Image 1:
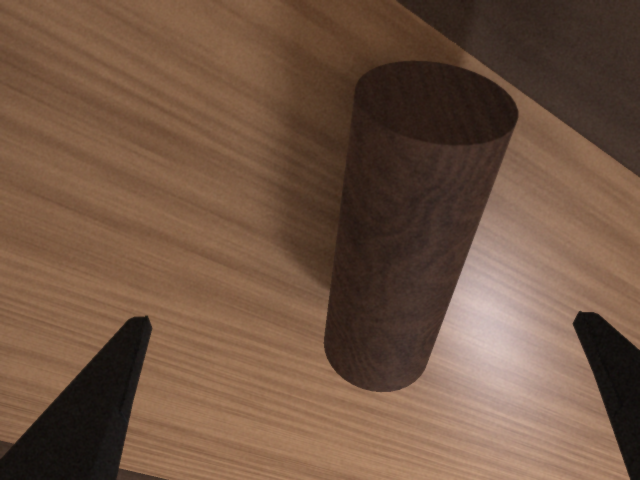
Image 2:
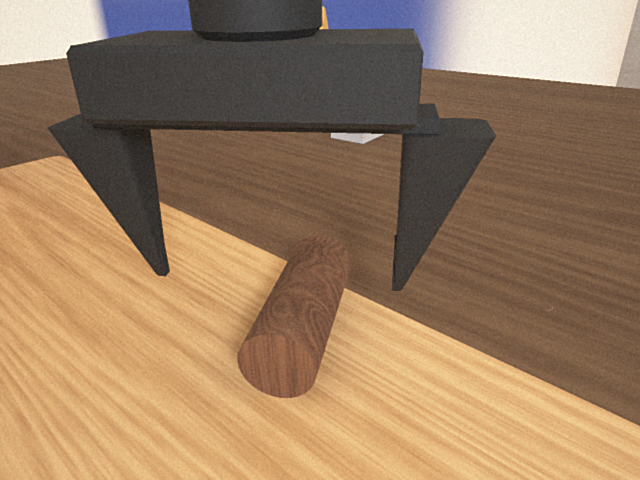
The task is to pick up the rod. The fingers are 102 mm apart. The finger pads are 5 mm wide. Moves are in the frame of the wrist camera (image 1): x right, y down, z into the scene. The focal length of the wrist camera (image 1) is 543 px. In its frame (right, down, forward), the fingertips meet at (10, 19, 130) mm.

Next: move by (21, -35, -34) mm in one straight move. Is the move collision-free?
Yes.
